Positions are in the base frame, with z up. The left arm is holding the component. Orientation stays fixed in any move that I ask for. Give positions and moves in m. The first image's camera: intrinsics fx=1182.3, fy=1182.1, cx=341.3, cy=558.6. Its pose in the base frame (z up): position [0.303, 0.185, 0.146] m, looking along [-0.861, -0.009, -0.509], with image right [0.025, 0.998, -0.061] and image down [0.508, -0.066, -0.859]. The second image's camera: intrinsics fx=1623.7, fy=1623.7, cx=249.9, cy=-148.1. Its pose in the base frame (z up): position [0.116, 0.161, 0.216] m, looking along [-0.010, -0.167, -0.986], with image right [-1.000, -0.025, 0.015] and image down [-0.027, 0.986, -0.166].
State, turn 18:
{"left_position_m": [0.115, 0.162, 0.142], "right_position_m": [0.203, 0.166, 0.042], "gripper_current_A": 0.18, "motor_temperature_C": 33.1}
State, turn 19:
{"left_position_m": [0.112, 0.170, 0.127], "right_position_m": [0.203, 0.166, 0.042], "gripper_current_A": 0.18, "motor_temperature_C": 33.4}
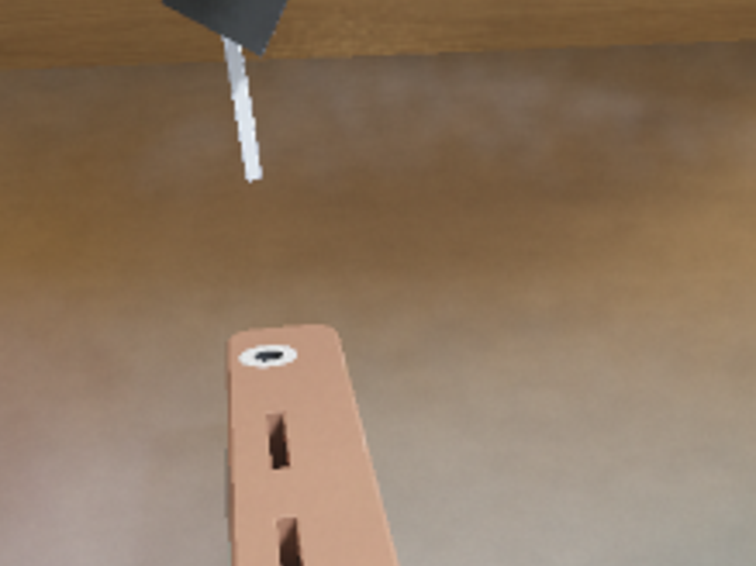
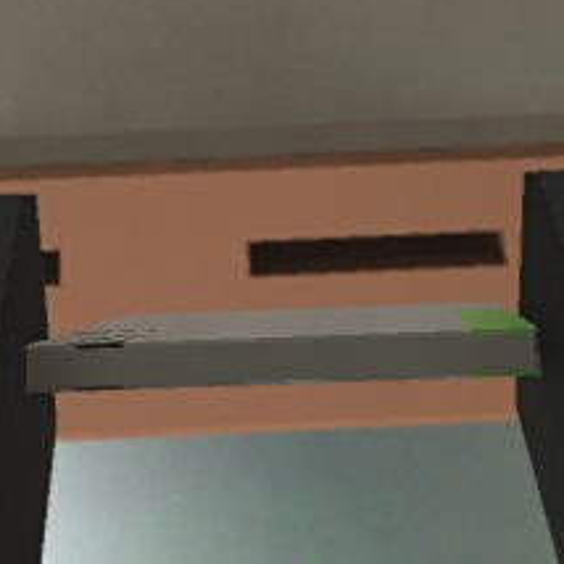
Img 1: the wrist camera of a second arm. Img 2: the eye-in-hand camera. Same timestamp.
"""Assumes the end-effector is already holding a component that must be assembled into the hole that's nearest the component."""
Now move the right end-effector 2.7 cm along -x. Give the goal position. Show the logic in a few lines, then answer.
Now at [0.203, 0.166, 0.042]
Move by [-0.027, 0.000, 0.000]
x: 0.203 - 0.027 = 0.176
y: 0.166 + 0.000 = 0.166
z: 0.042 + 0.000 = 0.042
Answer: [0.176, 0.166, 0.042]
